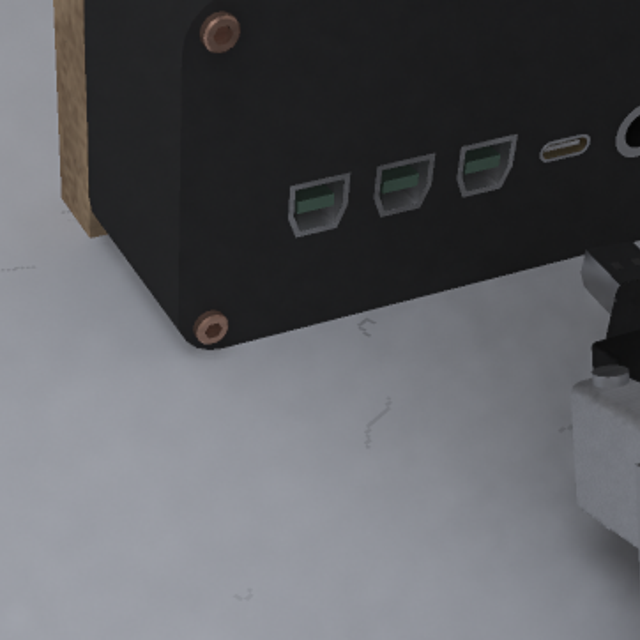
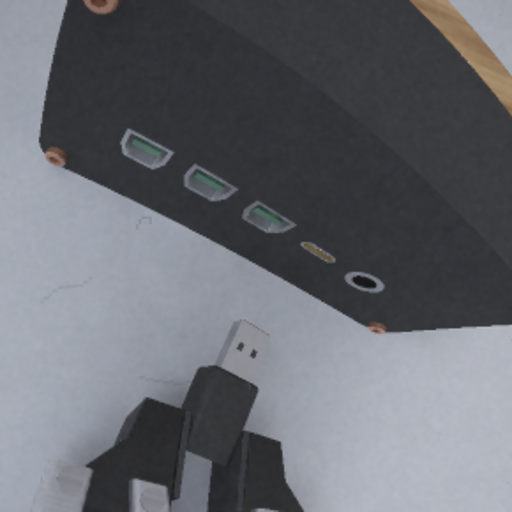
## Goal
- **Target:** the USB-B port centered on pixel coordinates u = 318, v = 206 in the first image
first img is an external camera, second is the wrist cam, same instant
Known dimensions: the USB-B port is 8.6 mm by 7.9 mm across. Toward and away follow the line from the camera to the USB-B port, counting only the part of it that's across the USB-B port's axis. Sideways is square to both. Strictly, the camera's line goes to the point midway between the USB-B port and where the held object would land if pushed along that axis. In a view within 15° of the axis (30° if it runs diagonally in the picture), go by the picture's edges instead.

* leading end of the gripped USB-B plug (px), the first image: (603, 263)
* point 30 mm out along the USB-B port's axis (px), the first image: (416, 309)
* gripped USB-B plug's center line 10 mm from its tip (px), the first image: (637, 299)
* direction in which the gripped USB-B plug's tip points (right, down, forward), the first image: [-0.27, -0.60, 0.75]
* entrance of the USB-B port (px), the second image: (144, 151)
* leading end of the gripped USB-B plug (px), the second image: (249, 328)
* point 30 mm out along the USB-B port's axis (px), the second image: (74, 287)
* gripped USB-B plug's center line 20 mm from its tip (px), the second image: (214, 410)
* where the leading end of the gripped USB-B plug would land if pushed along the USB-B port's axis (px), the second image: (280, 247)
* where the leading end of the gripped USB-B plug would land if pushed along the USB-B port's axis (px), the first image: (526, 197)
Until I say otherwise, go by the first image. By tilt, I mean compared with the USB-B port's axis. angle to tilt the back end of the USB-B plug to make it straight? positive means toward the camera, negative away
-3.9°
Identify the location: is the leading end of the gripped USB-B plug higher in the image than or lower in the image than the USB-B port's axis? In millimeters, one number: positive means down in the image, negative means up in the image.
-23.5
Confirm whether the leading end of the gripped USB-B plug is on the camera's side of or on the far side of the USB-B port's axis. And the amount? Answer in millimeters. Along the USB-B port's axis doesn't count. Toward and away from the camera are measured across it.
32.7 mm to the far side
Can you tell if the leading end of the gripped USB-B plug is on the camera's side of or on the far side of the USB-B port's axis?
far side
